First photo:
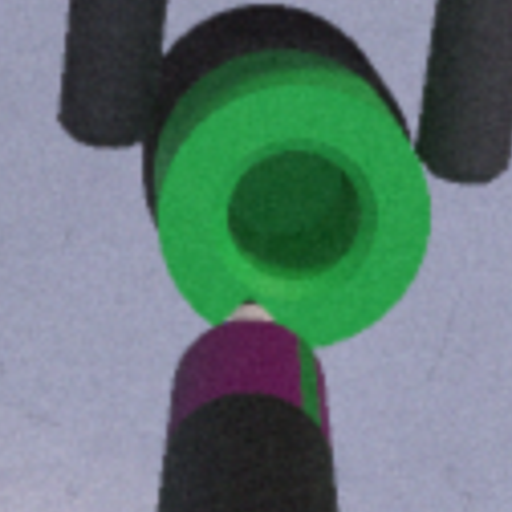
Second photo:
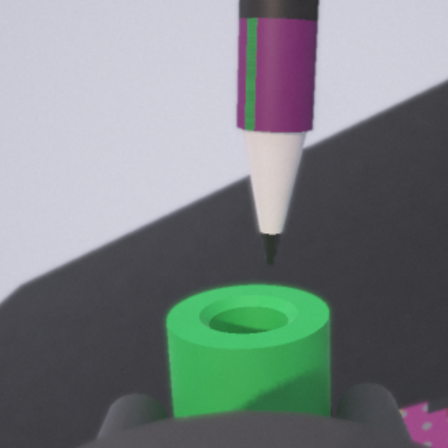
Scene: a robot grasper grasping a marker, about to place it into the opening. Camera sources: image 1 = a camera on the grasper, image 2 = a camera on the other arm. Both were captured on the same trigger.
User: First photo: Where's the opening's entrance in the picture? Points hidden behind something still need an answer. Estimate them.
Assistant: x=295, y=219
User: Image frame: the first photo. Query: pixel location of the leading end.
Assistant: x=250, y=304
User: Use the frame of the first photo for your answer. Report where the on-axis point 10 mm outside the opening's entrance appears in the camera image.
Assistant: x=303, y=244
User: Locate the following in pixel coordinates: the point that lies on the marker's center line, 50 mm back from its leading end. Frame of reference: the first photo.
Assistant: x=248, y=488
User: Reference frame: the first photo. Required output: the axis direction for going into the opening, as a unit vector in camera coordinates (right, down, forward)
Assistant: [-0.10, -0.21, 0.97]
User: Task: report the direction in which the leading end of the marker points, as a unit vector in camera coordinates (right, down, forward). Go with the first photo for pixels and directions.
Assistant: [-0.03, -0.21, 0.98]
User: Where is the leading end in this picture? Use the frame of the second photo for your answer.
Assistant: x=270, y=263
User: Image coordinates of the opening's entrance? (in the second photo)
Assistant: x=248, y=313
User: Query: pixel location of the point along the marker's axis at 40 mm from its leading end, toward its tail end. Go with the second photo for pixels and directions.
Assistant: x=277, y=58
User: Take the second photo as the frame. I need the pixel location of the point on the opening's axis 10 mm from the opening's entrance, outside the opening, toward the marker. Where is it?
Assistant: x=246, y=263
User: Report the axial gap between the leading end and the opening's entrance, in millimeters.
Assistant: 7 mm
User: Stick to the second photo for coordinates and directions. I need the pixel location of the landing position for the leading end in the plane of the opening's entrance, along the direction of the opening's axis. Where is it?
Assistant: x=271, y=296
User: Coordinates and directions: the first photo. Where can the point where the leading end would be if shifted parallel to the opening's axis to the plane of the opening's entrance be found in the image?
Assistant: x=246, y=285
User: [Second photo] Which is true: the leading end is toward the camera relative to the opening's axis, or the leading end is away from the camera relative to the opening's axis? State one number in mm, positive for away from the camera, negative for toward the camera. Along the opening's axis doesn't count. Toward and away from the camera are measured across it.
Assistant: 8
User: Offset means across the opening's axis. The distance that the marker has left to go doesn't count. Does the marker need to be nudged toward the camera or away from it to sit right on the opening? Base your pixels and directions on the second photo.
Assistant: Toward it
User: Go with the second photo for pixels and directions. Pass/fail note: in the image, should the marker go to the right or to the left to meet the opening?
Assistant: To the left
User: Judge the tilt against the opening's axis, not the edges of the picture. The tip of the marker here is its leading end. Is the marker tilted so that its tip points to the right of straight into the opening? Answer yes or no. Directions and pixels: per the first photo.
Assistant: yes
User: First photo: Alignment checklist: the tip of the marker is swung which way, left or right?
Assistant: right
